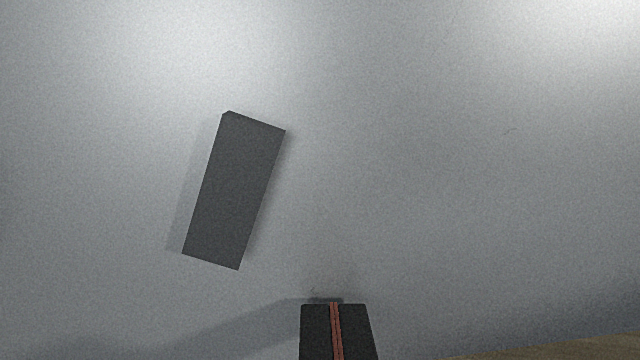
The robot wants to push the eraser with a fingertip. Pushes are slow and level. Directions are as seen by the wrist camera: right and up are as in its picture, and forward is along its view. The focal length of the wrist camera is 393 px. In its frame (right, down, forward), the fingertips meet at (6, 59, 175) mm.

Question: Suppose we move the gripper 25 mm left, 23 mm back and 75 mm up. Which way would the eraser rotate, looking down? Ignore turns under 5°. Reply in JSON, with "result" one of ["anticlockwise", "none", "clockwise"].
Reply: {"result": "anticlockwise"}

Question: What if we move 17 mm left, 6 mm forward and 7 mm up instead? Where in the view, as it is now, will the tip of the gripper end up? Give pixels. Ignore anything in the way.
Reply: (295, 293)

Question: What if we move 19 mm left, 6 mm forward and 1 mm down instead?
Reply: (292, 311)
